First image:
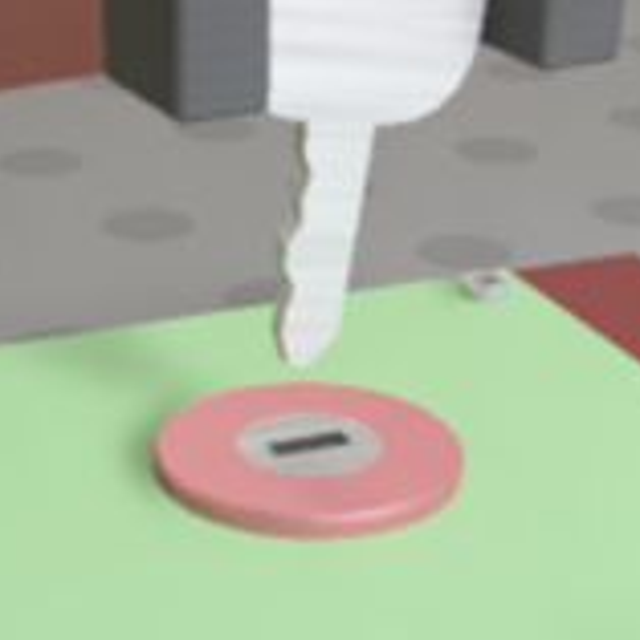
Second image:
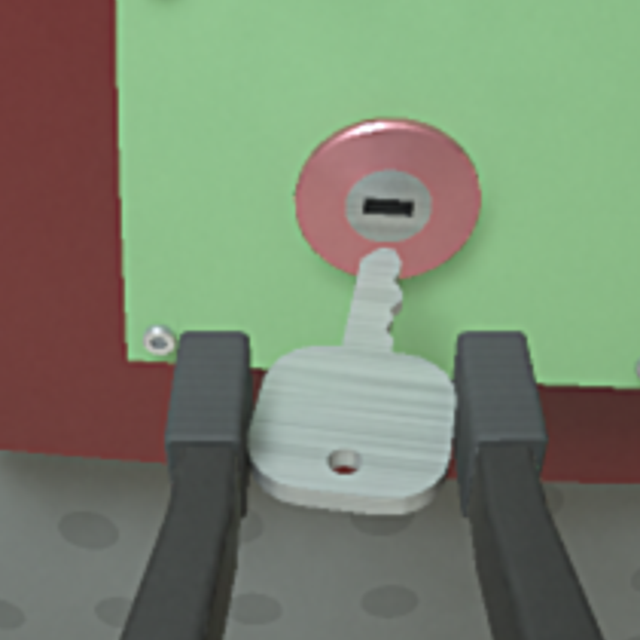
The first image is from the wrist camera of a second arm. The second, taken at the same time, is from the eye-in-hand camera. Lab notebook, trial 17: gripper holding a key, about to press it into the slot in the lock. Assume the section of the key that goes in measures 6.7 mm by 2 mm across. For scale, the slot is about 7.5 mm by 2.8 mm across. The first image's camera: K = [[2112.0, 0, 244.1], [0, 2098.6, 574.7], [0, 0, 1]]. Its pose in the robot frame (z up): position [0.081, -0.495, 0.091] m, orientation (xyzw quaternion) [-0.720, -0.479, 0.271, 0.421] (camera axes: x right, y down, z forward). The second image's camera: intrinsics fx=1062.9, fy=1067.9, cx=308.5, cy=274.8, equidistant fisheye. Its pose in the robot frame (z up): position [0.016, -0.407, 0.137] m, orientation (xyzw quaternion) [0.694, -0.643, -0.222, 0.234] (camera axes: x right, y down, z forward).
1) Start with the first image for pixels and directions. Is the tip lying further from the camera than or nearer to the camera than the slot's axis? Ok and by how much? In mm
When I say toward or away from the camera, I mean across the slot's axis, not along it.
further, 3.5 mm
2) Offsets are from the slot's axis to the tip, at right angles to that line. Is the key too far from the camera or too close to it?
Too far from the camera, by 3.5 mm.
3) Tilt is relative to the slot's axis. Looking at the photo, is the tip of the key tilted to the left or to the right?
To the left.
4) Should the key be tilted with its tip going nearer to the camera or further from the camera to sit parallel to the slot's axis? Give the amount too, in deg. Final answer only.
further, 6.0°
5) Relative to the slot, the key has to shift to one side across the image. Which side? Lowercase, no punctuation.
right
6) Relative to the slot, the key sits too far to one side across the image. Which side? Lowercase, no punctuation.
left
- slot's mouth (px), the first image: [308, 443]
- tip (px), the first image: [293, 361]
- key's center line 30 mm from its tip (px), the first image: [351, 17]
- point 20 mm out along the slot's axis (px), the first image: [315, 228]
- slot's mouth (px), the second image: [388, 207]
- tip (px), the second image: [387, 254]
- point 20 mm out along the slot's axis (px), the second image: [396, 293]
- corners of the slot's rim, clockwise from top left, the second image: [364, 197], [415, 200], [412, 216], [362, 213]
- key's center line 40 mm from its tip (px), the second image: [345, 466]
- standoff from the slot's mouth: 6.4 mm
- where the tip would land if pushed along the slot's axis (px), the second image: [385, 228]
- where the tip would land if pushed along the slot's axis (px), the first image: [291, 426]
